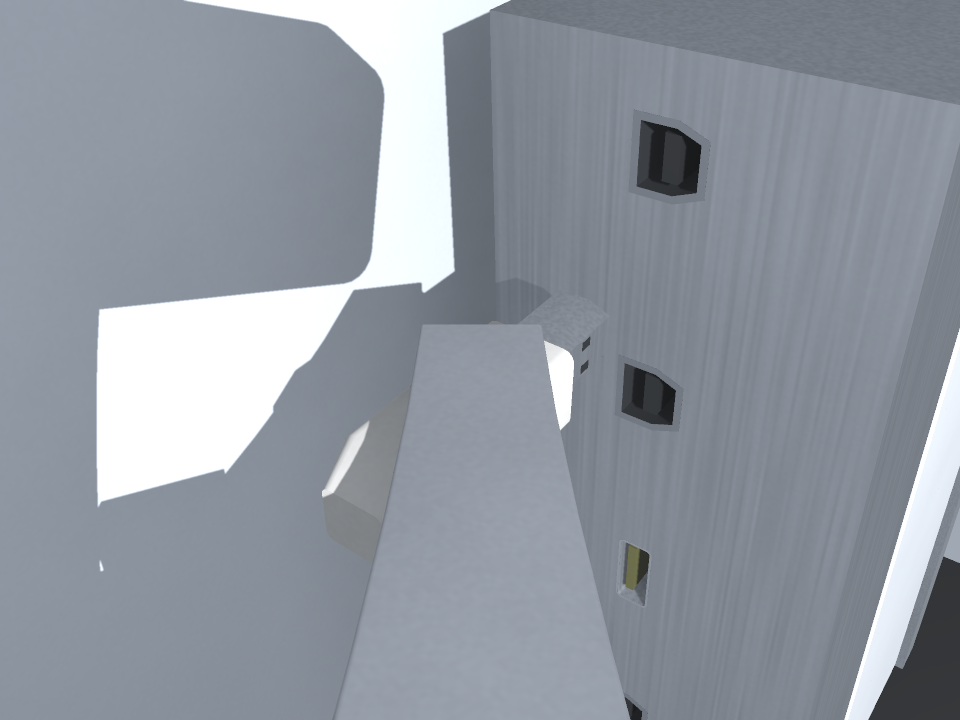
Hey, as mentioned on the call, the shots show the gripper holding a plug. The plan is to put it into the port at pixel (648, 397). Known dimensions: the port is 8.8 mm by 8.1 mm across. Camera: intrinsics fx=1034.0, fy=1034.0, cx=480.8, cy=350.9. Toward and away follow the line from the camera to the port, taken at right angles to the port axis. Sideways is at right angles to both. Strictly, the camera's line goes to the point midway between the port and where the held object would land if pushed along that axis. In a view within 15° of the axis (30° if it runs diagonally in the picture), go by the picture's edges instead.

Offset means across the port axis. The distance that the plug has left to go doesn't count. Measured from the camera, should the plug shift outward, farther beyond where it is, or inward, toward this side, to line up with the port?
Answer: Outward

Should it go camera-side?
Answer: No.

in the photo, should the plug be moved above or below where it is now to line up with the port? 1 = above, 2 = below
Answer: 2

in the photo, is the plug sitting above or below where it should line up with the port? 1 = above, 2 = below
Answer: 1

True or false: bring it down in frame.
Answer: True
